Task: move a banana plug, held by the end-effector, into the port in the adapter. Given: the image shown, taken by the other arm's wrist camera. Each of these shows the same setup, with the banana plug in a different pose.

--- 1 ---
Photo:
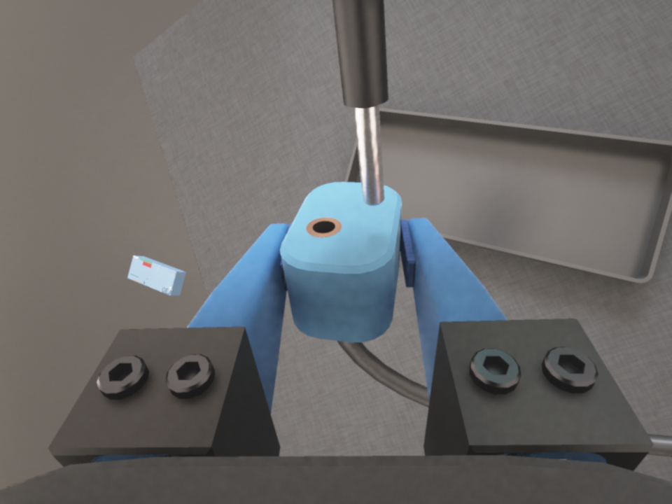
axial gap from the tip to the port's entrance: 6.7 mm

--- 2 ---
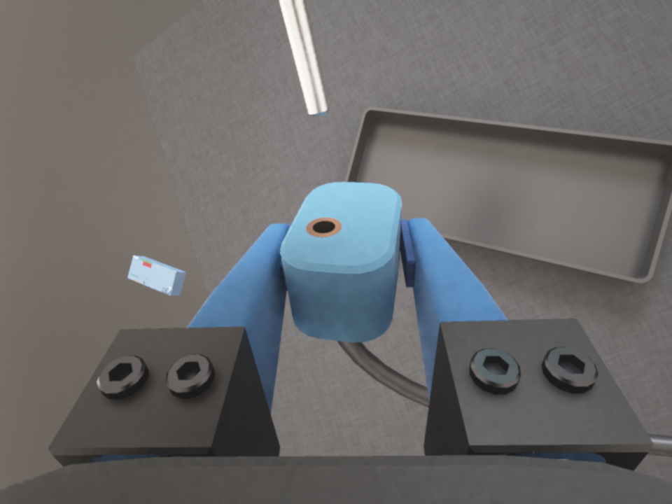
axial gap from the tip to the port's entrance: 21.8 mm

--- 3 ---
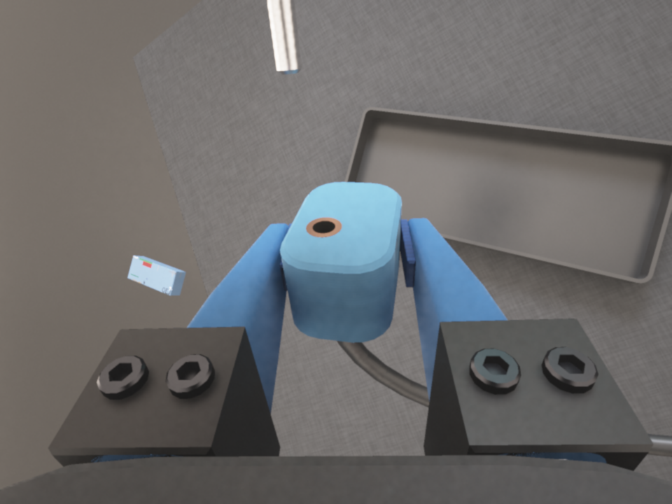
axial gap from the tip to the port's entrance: 28.8 mm

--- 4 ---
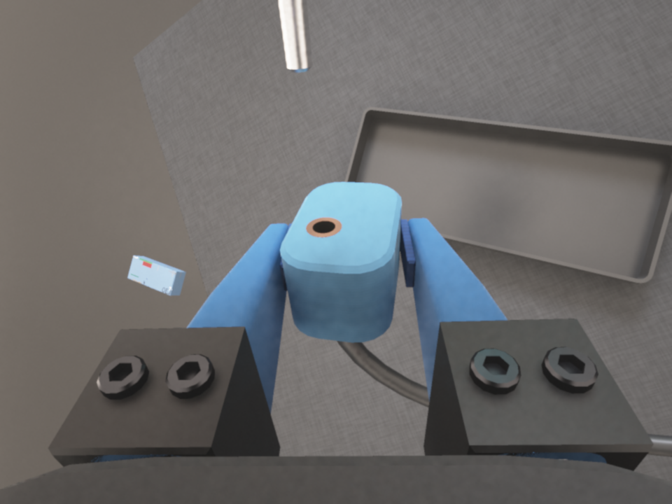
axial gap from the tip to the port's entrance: 29.6 mm
